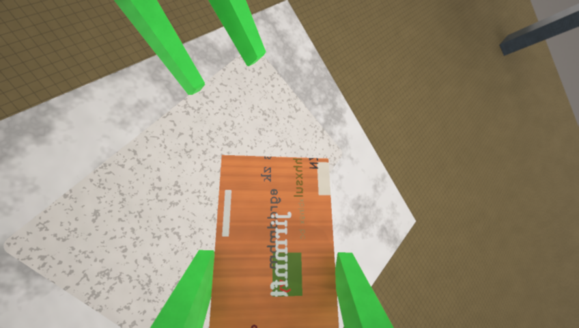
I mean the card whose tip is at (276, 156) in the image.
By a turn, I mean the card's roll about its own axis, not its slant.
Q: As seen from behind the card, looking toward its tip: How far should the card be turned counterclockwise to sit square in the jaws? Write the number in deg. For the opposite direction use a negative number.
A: 5
